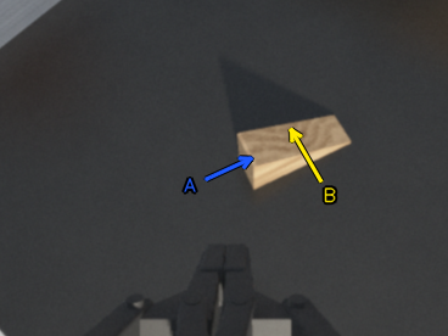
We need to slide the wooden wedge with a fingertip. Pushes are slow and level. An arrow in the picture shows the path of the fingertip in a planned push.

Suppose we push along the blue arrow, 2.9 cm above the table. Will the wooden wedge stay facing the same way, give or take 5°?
Yes.
